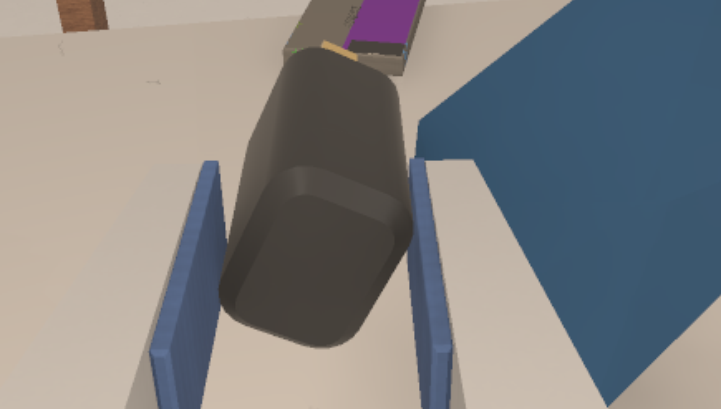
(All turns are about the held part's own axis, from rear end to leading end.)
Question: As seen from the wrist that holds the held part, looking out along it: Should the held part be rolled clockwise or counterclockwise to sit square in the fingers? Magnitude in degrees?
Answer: 26 deg counterclockwise

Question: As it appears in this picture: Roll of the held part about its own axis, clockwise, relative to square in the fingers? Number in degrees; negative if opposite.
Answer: +26

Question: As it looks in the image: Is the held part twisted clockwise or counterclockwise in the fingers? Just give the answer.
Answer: clockwise
